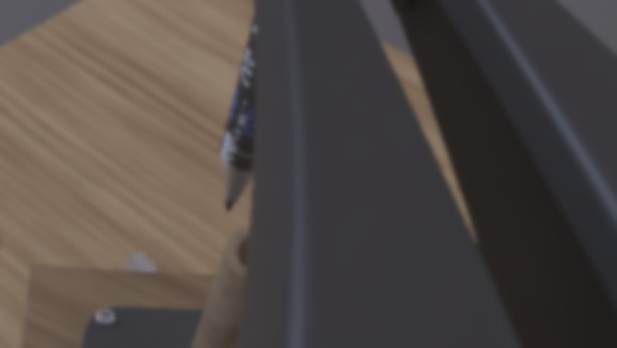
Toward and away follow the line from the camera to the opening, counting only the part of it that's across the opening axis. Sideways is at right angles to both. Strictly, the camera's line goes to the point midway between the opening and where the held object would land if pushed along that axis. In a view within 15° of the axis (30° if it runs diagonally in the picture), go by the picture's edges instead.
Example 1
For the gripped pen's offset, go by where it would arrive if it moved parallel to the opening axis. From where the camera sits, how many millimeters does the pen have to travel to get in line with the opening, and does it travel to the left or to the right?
10.3 mm, to the right

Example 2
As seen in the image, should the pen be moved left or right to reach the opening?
Right

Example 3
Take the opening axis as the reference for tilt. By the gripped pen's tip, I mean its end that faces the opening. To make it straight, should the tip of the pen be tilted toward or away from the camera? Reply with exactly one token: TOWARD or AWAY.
TOWARD

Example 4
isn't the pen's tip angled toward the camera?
no
